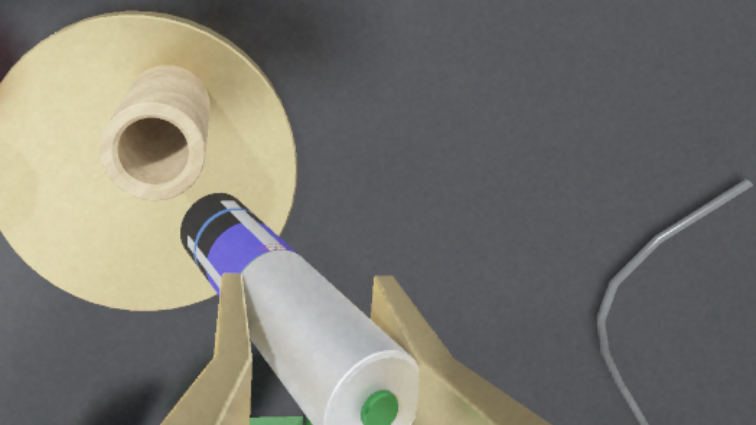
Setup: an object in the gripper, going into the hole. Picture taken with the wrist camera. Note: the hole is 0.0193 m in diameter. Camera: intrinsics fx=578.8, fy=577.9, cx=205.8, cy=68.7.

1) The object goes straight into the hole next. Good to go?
Not yet. Swing the object's tail end 23° left and 8° farther from the camera, pivoting on its leading end. Shift the object 0.0189 m left and 0.0121 m closer to the camera. Then push it straight in.
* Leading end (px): (213, 226)
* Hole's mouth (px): (152, 153)
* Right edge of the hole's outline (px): (188, 159)
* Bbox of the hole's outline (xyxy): [116, 119, 188, 186]
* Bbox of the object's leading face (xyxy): [179, 192, 246, 260]
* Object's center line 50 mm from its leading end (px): (322, 346)
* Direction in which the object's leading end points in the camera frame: [-0.37, -0.17, 0.91]
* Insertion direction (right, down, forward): [0.04, -0.24, 0.97]
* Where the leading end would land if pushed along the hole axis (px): (214, 205)
